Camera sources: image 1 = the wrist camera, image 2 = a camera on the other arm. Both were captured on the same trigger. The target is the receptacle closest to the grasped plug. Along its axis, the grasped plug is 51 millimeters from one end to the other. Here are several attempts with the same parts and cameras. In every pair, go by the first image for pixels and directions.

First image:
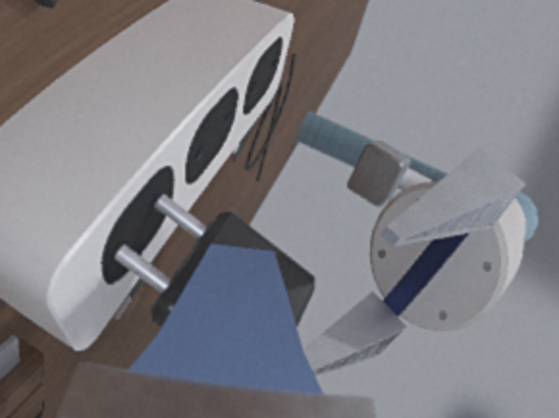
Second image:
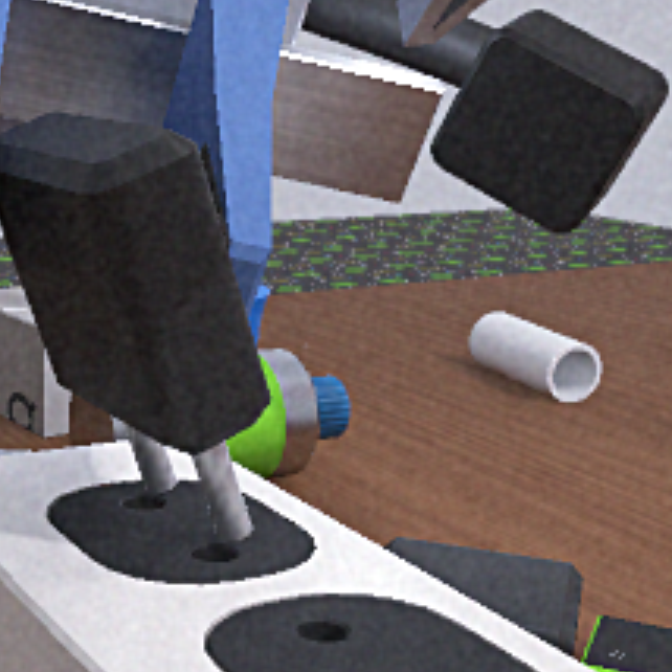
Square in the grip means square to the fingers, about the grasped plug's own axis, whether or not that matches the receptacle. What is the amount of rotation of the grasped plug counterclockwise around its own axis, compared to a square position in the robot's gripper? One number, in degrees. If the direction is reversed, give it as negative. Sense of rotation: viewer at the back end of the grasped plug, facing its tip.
23
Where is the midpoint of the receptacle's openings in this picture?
(140, 225)
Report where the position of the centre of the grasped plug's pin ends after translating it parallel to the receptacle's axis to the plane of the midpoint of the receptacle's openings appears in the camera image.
(135, 222)
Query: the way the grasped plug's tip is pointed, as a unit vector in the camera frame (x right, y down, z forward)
[-0.79, -0.60, -0.13]

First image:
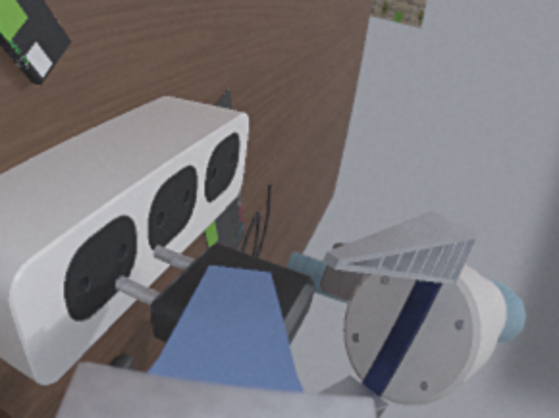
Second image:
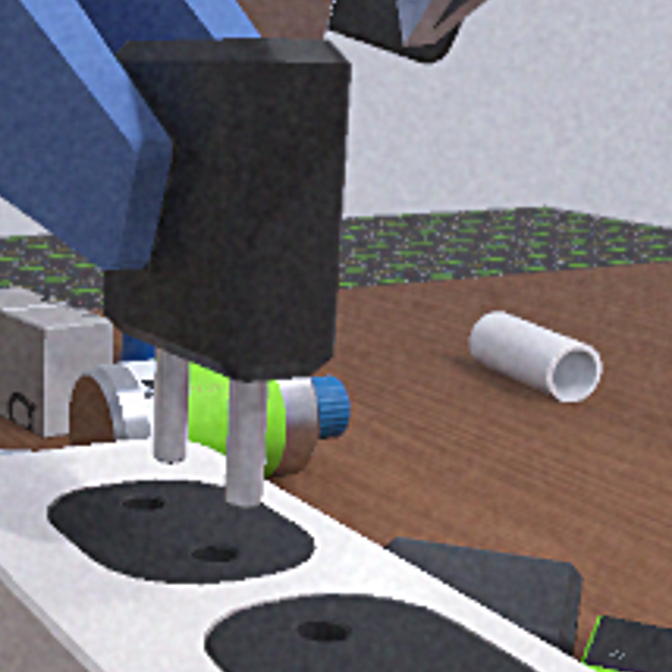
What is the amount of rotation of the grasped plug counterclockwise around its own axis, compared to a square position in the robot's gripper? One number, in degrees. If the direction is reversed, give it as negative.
-1
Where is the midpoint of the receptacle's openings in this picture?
(104, 268)
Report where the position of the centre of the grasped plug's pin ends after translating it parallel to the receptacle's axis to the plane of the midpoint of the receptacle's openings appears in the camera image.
(117, 257)
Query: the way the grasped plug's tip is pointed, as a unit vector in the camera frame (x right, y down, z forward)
[-0.89, -0.31, 0.35]

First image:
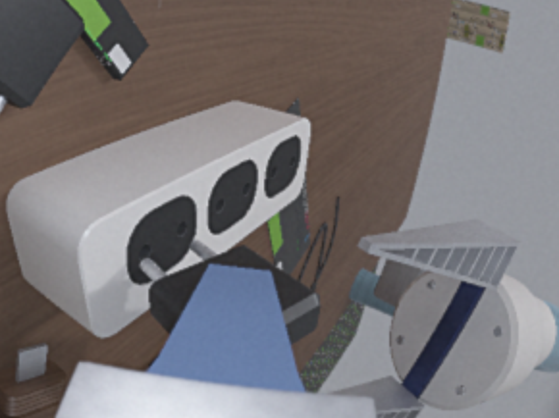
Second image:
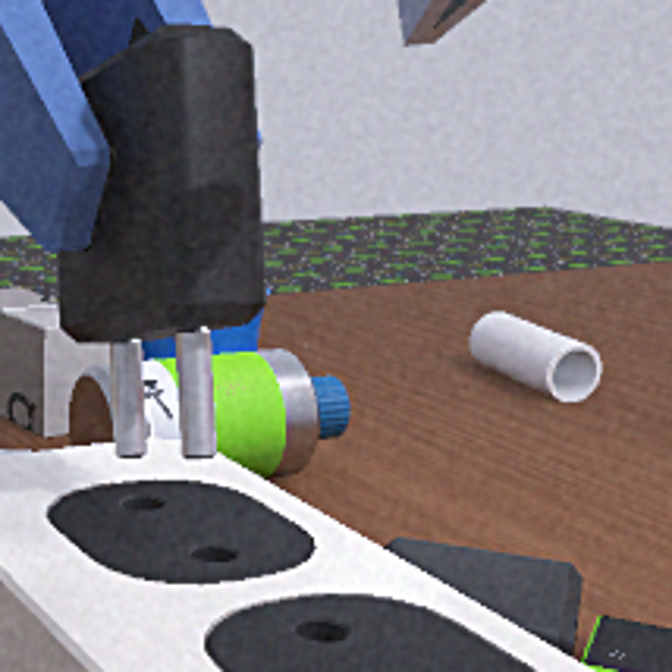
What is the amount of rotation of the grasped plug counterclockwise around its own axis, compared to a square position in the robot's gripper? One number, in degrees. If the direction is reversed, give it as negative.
1
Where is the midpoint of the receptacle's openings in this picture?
(164, 240)
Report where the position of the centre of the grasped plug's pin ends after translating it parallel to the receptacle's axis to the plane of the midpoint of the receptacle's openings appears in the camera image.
(154, 245)
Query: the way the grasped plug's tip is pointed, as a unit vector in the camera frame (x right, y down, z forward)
[-0.61, -0.41, 0.68]
